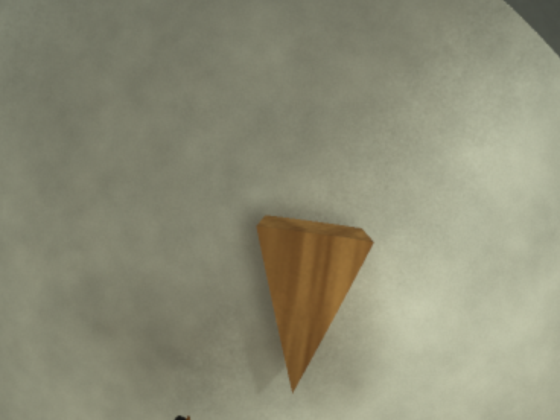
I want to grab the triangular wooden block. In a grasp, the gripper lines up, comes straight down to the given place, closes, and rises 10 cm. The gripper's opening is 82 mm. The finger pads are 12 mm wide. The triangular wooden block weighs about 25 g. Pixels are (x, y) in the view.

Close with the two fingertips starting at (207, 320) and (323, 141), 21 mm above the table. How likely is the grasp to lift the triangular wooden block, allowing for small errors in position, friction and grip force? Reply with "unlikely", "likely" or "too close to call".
too close to call
